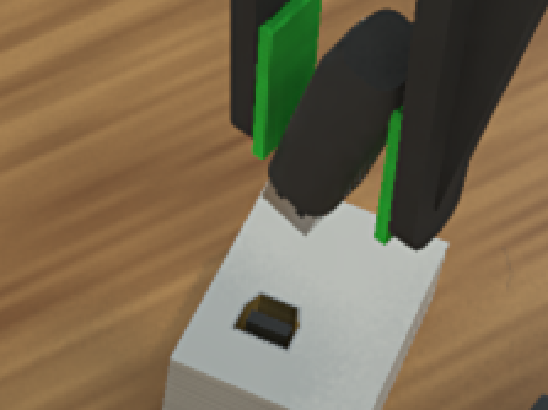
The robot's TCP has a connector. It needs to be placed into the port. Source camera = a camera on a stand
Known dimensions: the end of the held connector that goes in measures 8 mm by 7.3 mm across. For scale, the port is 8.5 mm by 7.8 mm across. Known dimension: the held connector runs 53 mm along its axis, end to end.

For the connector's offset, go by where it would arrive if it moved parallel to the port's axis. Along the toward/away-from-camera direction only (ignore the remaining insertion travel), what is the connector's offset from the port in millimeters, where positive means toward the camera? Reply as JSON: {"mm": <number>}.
{"mm": 2.3}
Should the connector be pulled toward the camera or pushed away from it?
pushed
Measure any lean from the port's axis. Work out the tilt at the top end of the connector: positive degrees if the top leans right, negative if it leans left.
+6°
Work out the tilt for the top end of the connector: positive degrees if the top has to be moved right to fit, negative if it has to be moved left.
-6°
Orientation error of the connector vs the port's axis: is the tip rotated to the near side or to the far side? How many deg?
21° to the far side
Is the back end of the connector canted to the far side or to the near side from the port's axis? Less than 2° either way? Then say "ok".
Near side
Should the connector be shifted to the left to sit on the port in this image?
Yes
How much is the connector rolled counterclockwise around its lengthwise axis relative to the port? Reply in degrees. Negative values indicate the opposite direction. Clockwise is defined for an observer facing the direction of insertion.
-17
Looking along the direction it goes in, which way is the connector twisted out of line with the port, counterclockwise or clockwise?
It's twisted 17° clockwise out of line.
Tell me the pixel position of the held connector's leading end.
(300, 198)
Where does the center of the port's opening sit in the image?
(270, 319)
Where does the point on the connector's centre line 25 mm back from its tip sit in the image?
(336, 135)
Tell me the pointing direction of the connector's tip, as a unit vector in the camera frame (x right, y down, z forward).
[-0.04, 0.38, 0.93]
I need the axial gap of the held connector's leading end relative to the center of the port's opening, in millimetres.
30.3
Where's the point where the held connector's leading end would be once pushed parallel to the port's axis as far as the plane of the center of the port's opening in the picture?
(272, 333)
